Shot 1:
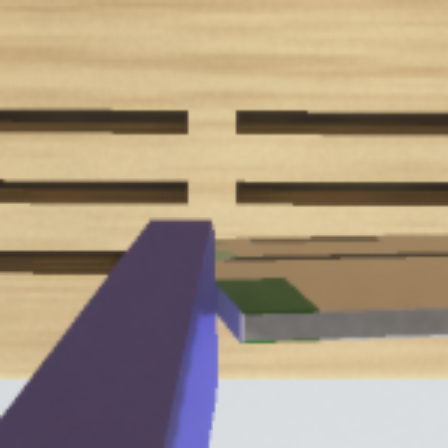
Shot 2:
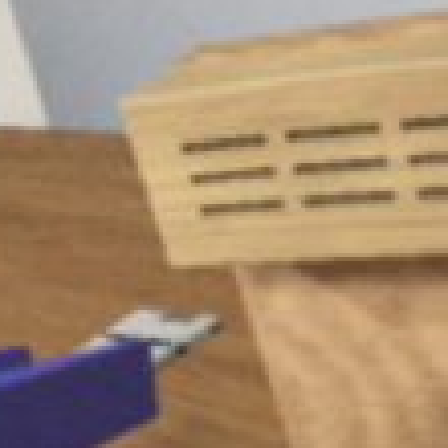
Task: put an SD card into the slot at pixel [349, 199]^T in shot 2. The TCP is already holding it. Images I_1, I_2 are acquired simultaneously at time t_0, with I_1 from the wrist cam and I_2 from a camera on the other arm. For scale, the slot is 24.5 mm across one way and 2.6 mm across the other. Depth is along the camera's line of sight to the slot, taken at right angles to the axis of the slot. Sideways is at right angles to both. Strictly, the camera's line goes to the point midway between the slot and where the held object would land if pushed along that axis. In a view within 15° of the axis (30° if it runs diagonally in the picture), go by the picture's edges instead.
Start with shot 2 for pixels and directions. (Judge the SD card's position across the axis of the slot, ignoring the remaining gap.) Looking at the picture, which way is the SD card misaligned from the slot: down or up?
Up
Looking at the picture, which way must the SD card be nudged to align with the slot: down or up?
Down
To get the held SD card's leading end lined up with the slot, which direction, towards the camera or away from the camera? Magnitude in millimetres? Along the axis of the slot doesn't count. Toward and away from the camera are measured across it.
3 mm away
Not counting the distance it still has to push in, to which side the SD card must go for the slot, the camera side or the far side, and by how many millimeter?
To the far side, 3 mm.
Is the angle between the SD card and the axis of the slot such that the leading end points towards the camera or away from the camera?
Towards
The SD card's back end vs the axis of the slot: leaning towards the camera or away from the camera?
Away
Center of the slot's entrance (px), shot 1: [346, 123]
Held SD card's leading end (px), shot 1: [327, 249]
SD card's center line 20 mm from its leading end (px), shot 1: [383, 291]
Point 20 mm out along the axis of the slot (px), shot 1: [347, 142]
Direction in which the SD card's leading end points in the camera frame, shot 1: [-0.24, -0.12, 0.96]
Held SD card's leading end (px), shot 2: [181, 318]
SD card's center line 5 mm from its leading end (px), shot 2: [162, 330]
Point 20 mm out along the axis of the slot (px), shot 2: [301, 236]
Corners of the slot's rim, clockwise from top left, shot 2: [302, 197], [395, 190], [398, 201], [305, 208]
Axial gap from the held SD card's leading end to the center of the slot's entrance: 65 mm
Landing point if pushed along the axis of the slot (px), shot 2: [352, 183]
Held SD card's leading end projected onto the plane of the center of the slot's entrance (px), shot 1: [328, 157]
